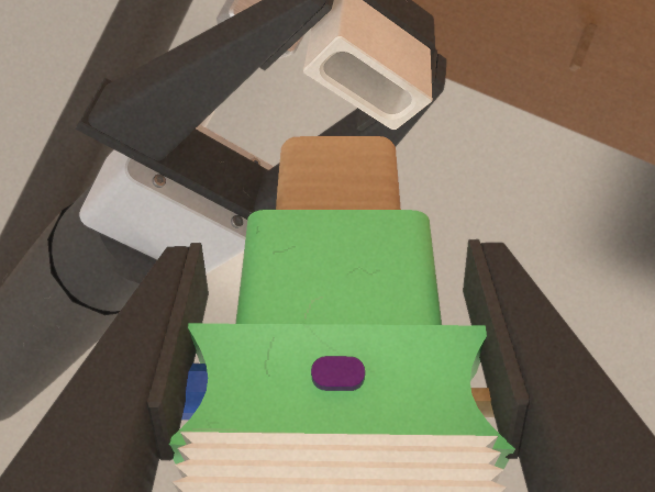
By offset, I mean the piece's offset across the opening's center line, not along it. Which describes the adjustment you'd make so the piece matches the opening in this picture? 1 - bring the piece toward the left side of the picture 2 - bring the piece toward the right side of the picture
2

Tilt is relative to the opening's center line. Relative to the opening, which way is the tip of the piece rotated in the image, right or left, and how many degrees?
Left, 4.8 degrees

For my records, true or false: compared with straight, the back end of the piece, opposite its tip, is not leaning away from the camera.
False

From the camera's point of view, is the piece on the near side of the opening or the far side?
The near side.

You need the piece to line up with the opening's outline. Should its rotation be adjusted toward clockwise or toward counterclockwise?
It should be adjusted toward clockwise.
